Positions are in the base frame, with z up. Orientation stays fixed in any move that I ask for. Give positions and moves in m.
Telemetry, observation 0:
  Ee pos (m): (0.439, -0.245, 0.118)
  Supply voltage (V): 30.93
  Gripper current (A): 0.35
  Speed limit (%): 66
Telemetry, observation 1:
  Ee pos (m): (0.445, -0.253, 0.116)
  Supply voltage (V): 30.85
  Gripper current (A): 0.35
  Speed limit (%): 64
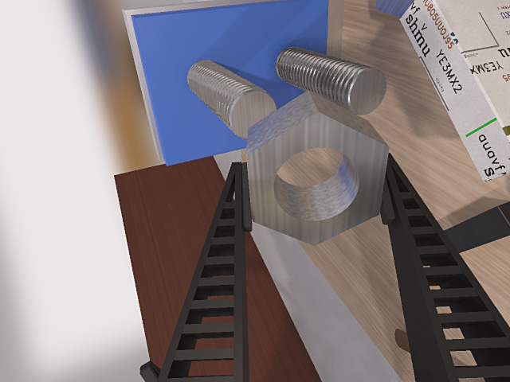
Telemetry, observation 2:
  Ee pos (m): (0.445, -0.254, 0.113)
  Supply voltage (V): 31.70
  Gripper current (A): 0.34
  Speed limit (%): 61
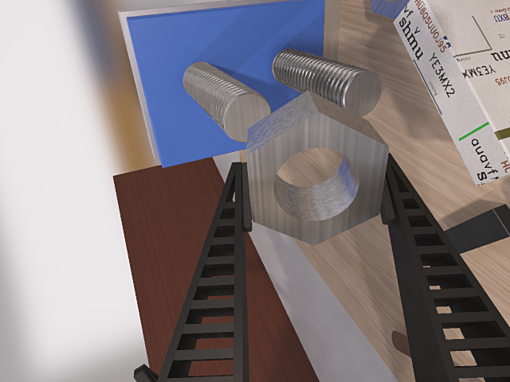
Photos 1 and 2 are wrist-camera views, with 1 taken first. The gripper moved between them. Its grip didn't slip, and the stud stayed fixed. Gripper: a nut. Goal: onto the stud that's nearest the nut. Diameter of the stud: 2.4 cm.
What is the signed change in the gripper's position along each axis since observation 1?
(0.000, -0.001, -0.003)
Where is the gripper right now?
(0.445, -0.254, 0.113)
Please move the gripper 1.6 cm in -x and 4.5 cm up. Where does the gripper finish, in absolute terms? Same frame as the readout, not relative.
(0.429, -0.254, 0.158)
